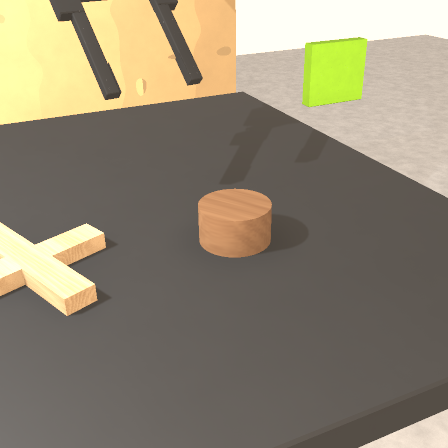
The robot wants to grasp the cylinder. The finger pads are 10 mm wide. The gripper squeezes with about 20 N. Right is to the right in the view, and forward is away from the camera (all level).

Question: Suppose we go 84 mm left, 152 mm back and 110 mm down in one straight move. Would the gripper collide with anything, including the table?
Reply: Yes.
